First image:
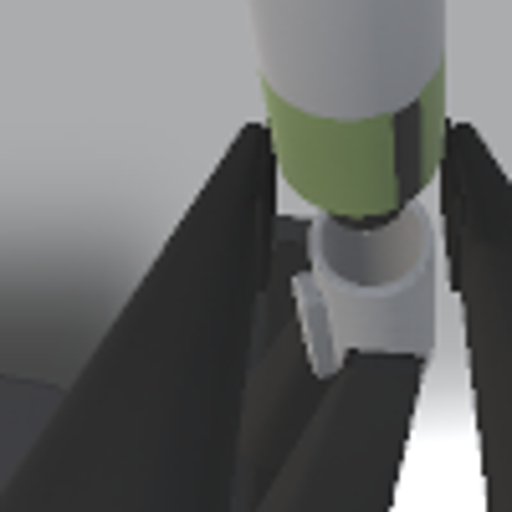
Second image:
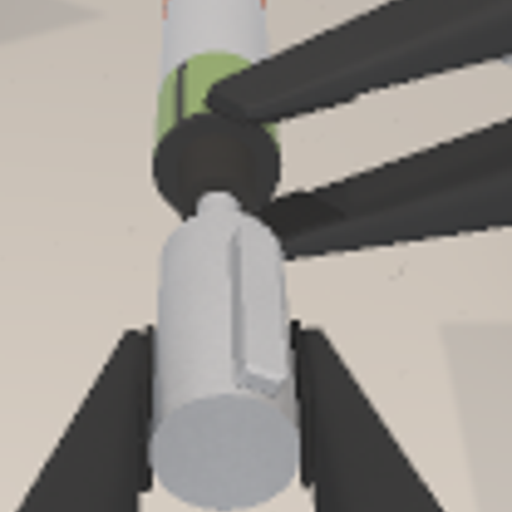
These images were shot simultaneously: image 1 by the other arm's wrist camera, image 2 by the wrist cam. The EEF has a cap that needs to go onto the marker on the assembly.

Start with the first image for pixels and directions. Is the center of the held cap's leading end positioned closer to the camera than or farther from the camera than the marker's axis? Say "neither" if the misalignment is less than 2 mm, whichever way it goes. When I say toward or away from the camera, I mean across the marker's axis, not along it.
neither
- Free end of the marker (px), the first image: [367, 219]
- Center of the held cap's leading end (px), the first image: [371, 239]
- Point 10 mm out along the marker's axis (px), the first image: [370, 257]
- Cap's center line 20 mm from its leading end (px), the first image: [377, 307]
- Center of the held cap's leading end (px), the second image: [221, 262]
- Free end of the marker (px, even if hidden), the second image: [218, 239]
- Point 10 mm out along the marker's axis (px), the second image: [219, 287]
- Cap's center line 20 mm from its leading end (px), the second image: [223, 369]
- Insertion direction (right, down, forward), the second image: [-0.02, -0.35, 0.94]
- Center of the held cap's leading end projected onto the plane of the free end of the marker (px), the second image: [221, 242]
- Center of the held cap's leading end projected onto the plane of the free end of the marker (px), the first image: [369, 221]
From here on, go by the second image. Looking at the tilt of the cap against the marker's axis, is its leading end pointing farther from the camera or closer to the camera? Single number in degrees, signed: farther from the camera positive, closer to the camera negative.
0
